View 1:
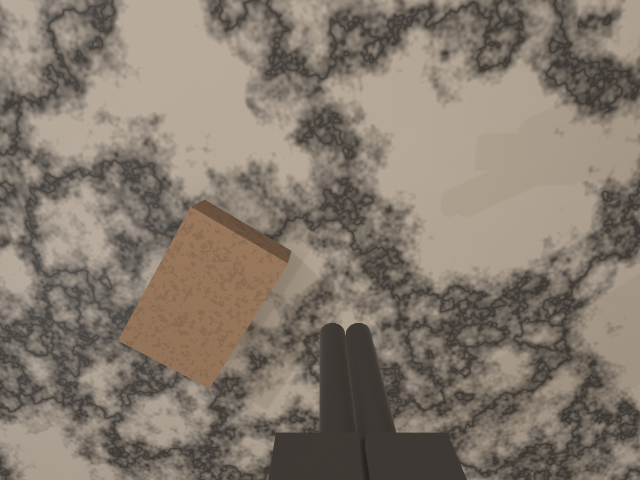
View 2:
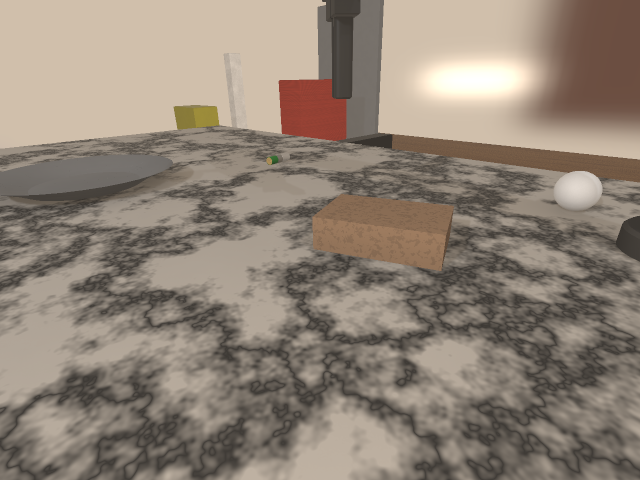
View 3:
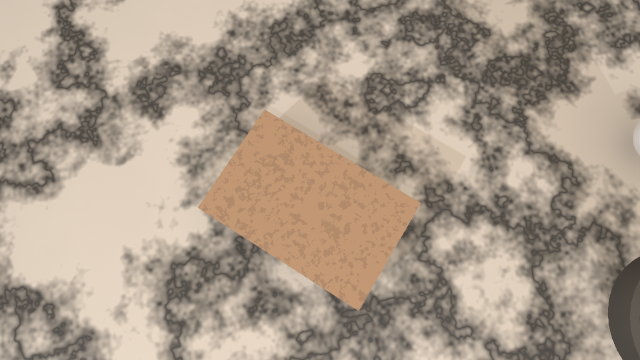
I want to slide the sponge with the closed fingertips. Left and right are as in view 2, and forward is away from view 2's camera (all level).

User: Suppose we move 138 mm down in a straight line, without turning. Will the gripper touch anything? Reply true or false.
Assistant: true
